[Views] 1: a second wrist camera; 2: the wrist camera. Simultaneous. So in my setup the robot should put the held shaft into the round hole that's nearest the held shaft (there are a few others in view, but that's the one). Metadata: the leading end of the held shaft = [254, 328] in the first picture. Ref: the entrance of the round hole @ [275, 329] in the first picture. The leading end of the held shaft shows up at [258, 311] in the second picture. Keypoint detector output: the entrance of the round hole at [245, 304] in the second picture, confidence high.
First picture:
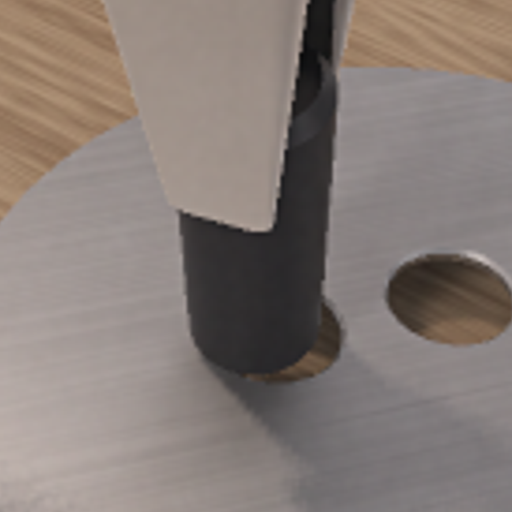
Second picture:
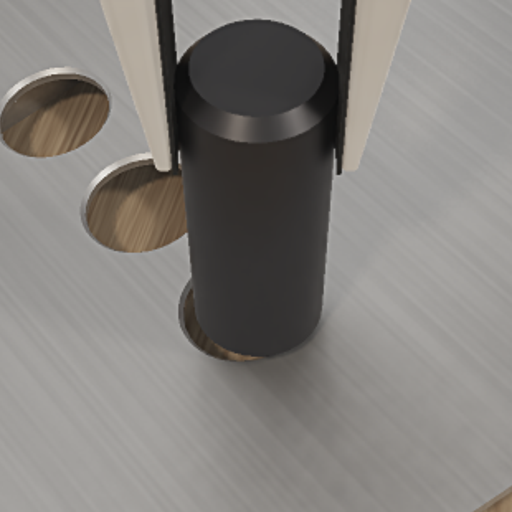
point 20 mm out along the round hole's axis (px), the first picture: [283, 226]
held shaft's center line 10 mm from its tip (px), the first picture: [254, 285]
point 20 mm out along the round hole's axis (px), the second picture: [225, 217]
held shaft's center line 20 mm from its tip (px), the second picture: [257, 223]
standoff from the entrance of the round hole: 1.2 mm
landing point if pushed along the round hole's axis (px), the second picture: [259, 316]
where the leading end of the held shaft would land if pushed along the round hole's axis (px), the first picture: [254, 334]
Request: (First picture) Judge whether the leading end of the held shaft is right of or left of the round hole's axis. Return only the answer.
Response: left
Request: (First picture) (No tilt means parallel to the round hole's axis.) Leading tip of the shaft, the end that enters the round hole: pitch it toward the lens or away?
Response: Toward the lens
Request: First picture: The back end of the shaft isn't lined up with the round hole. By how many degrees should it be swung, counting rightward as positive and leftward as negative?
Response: +2°
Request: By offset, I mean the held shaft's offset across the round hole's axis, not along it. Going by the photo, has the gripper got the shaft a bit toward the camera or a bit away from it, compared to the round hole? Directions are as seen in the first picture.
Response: A bit toward the camera, 1.4 mm.
